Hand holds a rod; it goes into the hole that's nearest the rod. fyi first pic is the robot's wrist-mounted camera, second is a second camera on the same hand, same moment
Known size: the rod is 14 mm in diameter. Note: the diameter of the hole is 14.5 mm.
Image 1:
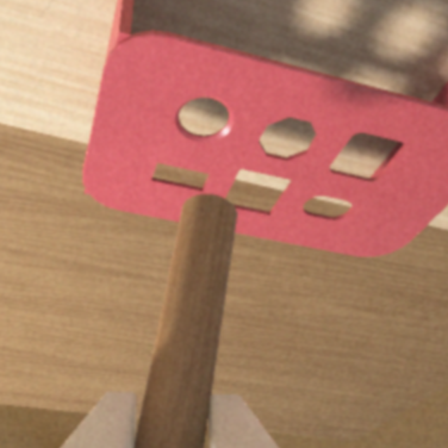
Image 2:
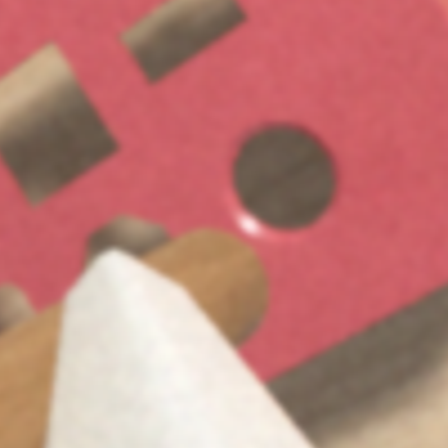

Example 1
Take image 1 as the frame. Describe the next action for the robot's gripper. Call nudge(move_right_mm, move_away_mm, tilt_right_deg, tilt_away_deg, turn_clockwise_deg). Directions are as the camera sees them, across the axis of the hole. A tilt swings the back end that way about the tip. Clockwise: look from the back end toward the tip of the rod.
nudge(-1.5, 4.7, 8, 0, 0)
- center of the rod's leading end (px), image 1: (210, 209)
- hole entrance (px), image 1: (204, 120)
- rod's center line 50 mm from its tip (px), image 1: (178, 392)
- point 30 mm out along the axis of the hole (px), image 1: (204, 201)
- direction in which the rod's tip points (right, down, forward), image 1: [0.17, -0.87, 0.47]
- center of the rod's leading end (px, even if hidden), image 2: (210, 288)
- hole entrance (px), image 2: (280, 182)
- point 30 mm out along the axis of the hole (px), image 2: (206, 237)
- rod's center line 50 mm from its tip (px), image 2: (64, 395)
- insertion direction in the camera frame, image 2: [0.42, -0.22, 0.88]
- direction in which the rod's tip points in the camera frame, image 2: [0.34, -0.11, 0.93]
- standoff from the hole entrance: 36.7 mm
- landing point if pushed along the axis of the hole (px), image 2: (300, 212)
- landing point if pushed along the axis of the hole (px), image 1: (209, 106)
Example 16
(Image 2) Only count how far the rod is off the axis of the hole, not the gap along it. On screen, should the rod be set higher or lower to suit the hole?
higher
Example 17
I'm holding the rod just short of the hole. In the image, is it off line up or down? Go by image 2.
down
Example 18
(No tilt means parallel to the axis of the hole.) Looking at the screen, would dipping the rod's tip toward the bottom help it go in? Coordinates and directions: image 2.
No
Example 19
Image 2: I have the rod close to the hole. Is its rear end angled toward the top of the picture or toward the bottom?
Top
